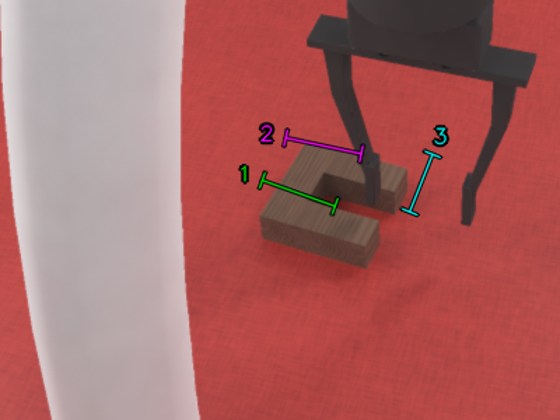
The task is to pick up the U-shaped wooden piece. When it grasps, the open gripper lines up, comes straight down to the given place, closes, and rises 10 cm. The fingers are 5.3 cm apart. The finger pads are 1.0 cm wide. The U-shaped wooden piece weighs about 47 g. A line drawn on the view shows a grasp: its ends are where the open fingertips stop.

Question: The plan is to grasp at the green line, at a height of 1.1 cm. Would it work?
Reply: Yes.
